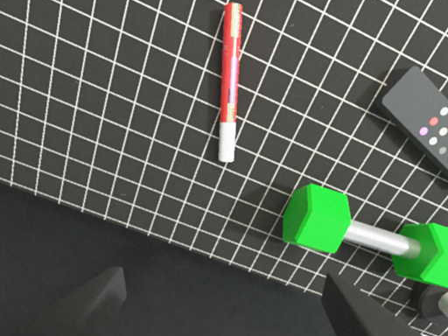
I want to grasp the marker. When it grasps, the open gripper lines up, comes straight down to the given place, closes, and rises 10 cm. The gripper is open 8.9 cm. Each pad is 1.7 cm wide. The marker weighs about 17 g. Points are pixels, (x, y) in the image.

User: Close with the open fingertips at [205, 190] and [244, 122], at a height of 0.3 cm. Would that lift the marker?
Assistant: No
